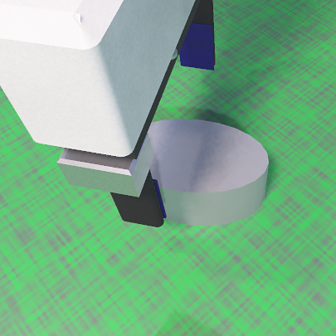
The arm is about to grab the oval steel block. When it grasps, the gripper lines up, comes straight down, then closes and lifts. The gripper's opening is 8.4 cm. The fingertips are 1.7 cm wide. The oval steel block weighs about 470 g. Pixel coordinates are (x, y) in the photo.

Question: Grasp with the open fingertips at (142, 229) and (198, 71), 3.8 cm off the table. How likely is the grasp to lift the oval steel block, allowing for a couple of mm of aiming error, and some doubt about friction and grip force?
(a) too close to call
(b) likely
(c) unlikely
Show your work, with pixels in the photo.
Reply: Way in: clear.
Between the pads: nothing. They close 0.9 cm short of it.
Answer: c
